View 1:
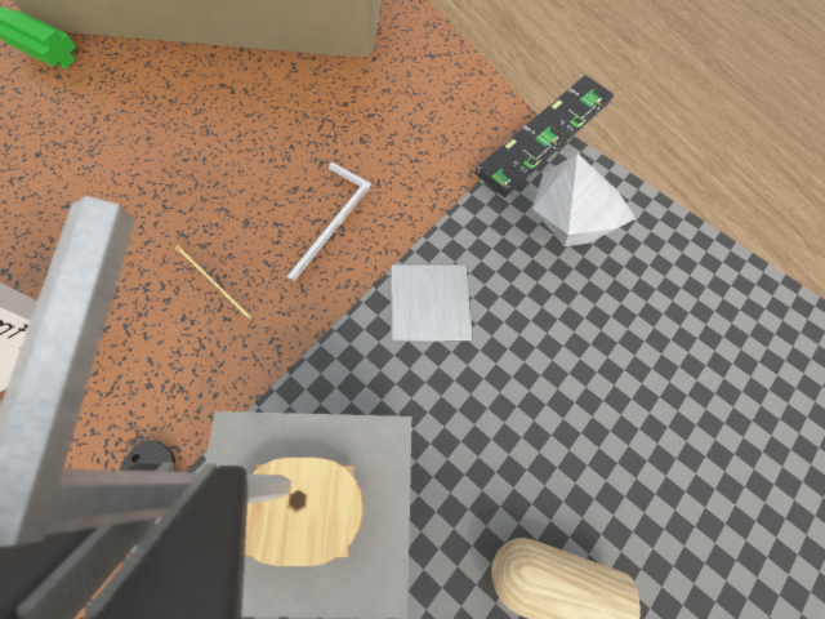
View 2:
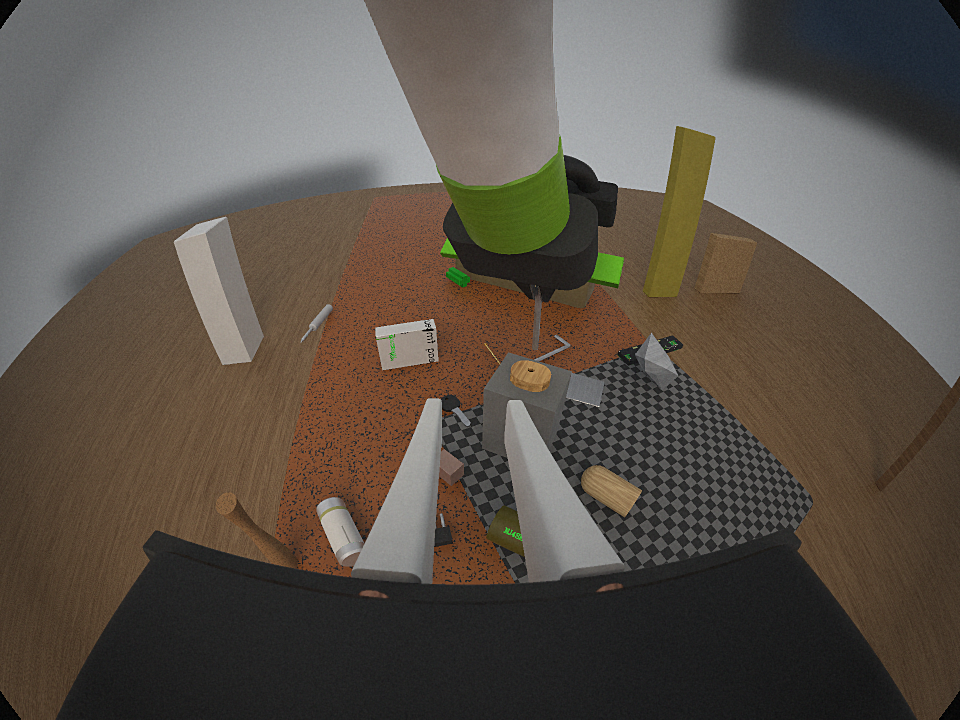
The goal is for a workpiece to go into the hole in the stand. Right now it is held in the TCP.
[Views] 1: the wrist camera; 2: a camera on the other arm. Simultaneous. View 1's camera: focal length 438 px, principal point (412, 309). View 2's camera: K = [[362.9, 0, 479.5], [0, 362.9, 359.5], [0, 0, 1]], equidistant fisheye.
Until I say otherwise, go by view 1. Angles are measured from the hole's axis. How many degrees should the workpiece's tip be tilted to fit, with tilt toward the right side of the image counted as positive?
-3°

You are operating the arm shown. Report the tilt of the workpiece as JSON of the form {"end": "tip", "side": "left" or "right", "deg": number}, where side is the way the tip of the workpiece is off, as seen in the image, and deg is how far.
{"end": "tip", "side": "right", "deg": 3}

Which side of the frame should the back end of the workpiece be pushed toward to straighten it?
Right

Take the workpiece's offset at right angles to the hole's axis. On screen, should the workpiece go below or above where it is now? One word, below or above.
below
